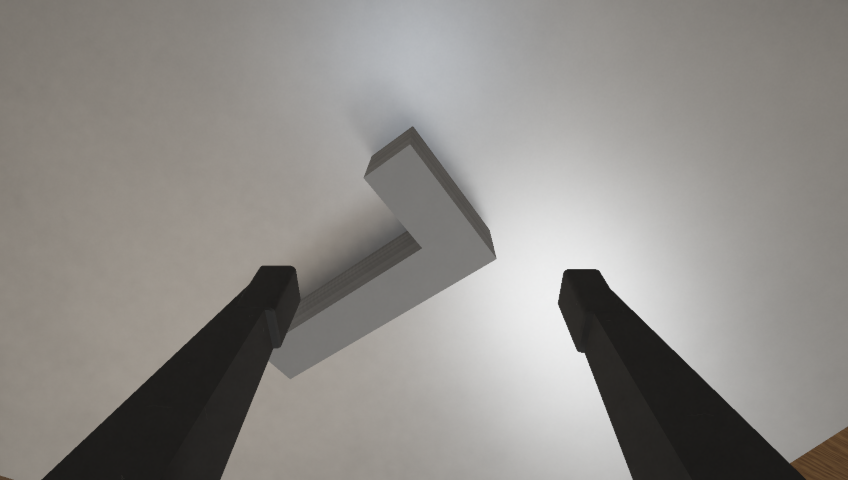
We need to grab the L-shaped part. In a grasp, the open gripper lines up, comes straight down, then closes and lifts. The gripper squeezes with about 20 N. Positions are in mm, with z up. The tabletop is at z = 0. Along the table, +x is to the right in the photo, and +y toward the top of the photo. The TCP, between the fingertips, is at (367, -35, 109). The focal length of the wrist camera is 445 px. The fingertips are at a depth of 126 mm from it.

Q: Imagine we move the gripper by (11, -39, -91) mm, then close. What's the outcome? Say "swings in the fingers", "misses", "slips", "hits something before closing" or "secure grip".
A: secure grip

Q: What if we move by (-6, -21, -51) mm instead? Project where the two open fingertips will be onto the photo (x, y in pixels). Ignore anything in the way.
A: (323, 256) and (505, 258)

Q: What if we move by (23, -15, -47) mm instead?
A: (394, 248) and (584, 250)

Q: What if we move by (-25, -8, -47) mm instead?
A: (269, 230) and (460, 232)

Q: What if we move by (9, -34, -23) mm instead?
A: (351, 324) and (553, 327)

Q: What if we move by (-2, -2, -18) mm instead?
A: (308, 256) and (538, 258)
